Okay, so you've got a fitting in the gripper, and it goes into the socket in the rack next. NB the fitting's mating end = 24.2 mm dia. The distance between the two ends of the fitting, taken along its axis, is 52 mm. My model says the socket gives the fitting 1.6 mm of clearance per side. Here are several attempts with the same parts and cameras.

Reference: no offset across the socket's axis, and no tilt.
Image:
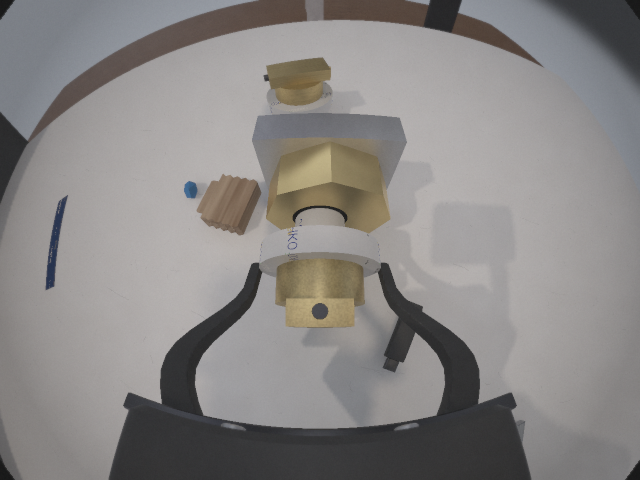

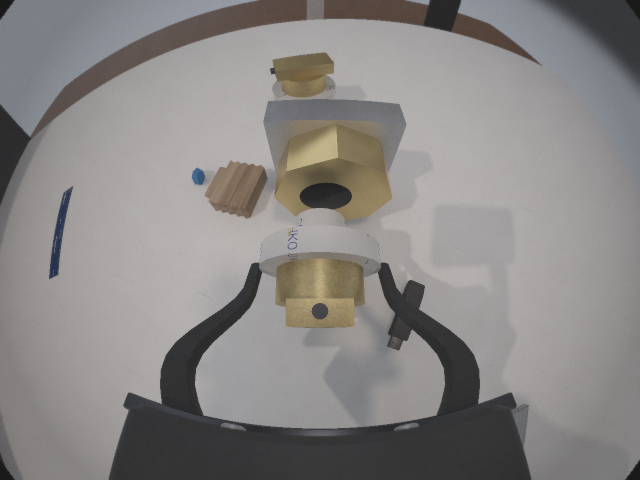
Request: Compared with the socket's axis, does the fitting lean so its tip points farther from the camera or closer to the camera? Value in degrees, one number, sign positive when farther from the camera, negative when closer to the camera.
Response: 0
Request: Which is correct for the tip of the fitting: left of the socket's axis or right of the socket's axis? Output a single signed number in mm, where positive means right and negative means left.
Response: -3
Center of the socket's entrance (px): (325, 197)

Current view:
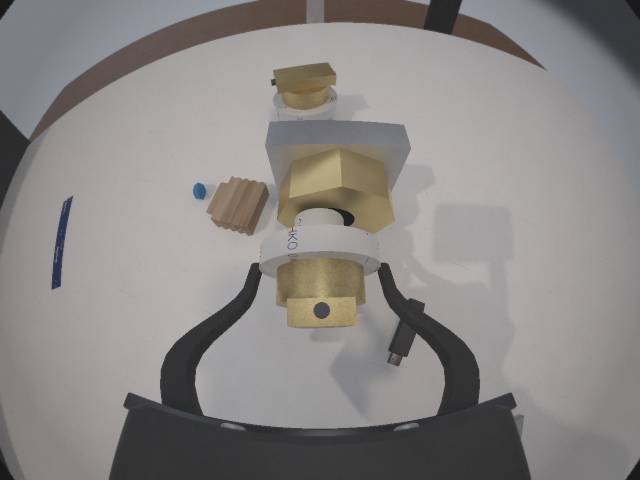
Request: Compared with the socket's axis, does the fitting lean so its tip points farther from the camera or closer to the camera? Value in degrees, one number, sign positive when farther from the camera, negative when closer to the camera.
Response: 1
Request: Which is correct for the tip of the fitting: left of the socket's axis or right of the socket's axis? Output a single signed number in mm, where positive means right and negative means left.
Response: -5
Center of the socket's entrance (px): (328, 220)

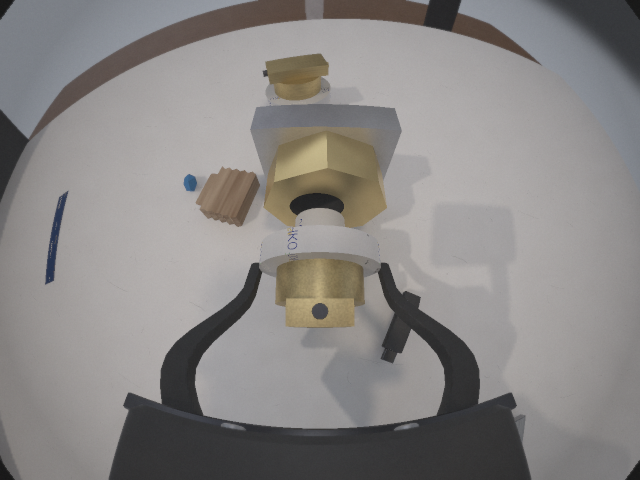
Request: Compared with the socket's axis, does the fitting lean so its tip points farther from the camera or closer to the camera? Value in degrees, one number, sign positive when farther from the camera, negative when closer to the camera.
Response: 0
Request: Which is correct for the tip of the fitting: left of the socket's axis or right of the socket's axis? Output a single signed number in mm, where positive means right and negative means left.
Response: 2
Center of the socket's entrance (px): (316, 207)

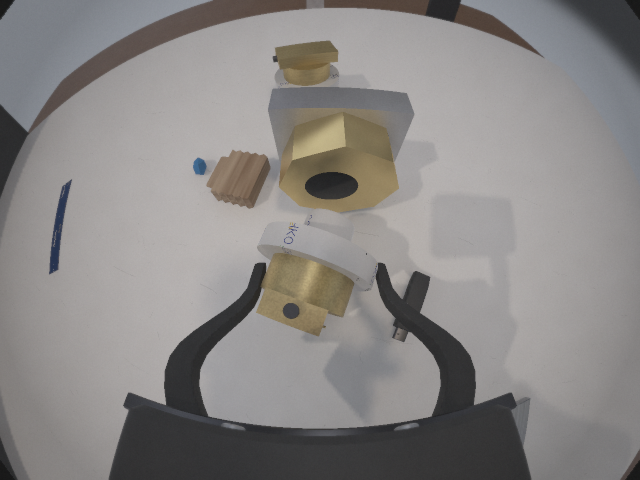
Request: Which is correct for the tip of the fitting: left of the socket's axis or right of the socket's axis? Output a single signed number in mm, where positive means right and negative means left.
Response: 0
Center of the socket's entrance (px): (331, 187)

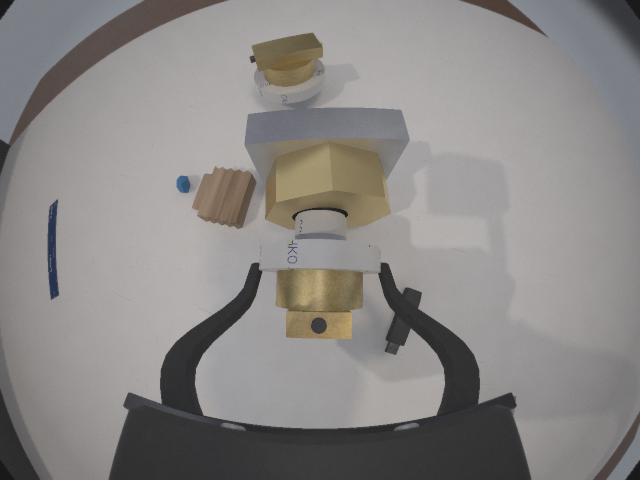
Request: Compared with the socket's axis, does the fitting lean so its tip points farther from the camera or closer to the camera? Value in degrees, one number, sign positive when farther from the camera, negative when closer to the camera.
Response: -1
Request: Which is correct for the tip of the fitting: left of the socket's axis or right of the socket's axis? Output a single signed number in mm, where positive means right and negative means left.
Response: 0
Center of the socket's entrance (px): (320, 216)

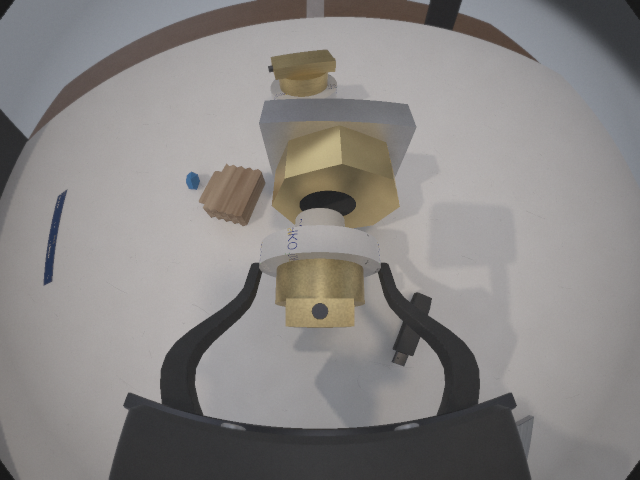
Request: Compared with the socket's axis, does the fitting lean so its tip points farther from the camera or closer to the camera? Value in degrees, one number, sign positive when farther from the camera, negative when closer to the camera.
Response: 0
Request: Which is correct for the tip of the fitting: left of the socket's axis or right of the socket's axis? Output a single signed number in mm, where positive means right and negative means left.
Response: -4
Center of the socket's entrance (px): (327, 206)

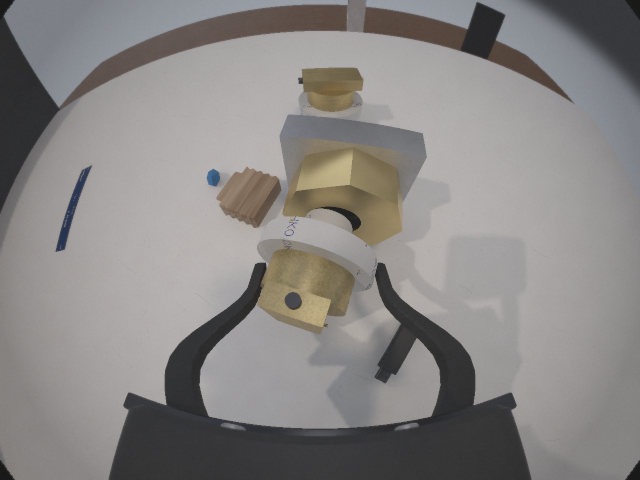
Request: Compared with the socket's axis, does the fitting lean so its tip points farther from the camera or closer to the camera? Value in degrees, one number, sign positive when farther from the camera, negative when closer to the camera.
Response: 2
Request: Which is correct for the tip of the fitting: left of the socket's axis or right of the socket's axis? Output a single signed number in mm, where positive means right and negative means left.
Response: -2
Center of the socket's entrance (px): (334, 221)
